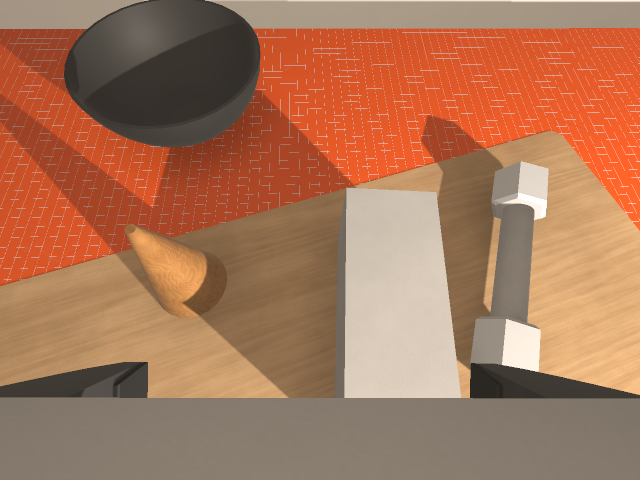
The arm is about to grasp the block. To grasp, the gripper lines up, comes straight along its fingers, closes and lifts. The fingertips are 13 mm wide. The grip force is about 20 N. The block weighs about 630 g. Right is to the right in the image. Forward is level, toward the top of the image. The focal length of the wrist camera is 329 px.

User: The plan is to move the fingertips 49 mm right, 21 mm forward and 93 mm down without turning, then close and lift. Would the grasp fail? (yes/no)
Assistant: no

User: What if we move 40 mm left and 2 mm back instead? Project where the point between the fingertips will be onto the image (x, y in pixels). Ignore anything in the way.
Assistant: [182, 390]

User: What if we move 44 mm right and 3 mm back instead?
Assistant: [448, 393]
